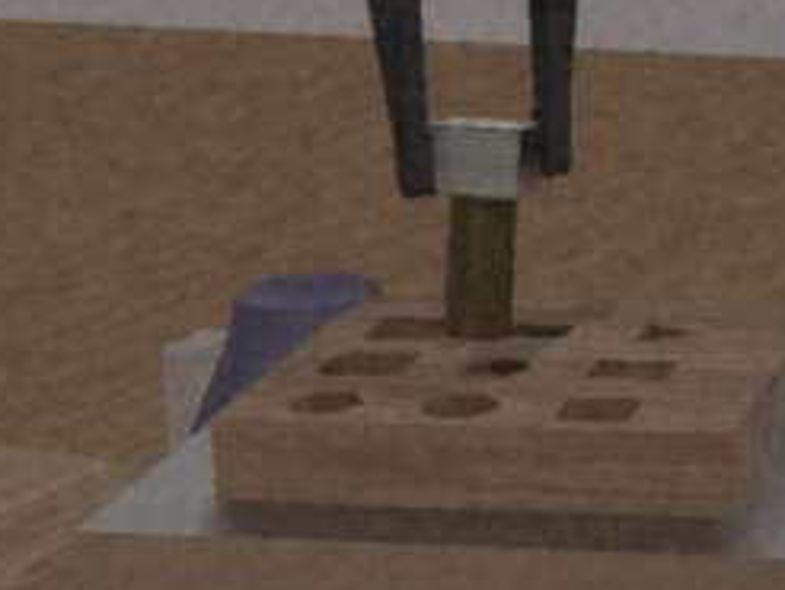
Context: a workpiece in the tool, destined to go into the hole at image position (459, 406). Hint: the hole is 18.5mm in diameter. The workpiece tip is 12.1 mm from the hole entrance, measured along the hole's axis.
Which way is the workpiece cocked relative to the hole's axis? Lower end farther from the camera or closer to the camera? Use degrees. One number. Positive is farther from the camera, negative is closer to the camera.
-6
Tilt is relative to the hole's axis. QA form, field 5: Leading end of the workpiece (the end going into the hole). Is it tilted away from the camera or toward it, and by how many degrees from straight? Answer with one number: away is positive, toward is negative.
-6°
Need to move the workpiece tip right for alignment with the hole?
no
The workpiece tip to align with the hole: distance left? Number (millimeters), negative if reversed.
5
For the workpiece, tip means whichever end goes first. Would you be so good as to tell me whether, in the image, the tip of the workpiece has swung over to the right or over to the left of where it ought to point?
It has swung 6° over to the left.
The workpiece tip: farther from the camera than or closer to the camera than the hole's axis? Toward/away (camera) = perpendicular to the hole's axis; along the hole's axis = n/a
farther
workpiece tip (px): (477, 335)
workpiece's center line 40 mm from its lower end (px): (485, 164)
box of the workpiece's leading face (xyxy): [443, 329, 510, 340]
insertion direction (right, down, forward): [0.05, 0.98, 0.18]
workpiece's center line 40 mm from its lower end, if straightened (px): (467, 167)
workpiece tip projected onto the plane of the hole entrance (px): (480, 385)
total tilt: 8°
